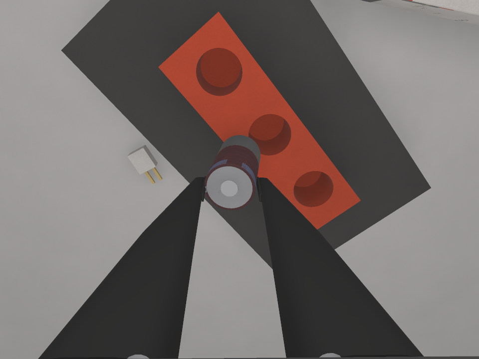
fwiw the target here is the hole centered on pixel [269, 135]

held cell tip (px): (240, 154)
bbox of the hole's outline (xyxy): [248, 114, 291, 155]
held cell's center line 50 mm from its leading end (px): (229, 187)
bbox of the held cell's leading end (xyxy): [220, 134, 260, 173]
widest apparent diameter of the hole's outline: 43 px
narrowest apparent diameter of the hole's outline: 41 px
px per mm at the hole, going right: 1.6
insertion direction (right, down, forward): [-0.02, -0.40, 0.92]
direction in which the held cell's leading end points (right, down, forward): [0.11, -0.40, 0.91]
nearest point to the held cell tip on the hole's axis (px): (270, 136)
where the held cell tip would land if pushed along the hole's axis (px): (240, 152)
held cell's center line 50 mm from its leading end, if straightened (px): (242, 187)
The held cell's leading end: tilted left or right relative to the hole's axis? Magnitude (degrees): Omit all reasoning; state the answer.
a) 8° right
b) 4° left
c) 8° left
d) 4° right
a
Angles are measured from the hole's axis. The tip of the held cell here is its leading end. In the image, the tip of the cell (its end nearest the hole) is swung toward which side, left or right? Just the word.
right
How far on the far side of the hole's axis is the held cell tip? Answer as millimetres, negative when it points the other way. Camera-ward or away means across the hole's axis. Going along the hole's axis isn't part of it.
7.3
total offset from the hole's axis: 22.1 mm
